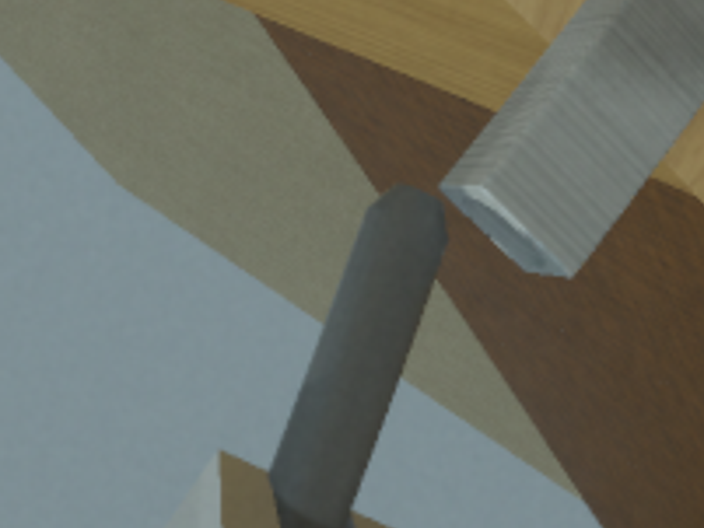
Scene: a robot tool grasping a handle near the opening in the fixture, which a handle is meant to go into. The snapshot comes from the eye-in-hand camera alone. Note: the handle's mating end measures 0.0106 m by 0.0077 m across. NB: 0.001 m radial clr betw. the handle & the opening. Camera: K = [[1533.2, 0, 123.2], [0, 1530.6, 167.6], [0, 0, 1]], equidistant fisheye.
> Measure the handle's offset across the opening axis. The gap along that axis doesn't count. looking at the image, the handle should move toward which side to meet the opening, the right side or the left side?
the right side

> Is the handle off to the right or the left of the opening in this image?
The left

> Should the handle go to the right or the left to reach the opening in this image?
The right

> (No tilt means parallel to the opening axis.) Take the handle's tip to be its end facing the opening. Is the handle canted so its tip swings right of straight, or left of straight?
Left
